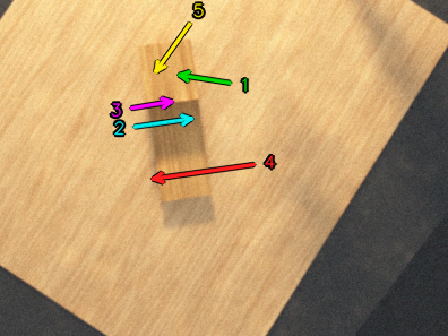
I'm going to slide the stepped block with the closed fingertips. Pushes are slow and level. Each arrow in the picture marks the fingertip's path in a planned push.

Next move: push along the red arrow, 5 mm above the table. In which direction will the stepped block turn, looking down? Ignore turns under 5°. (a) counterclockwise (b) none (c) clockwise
c
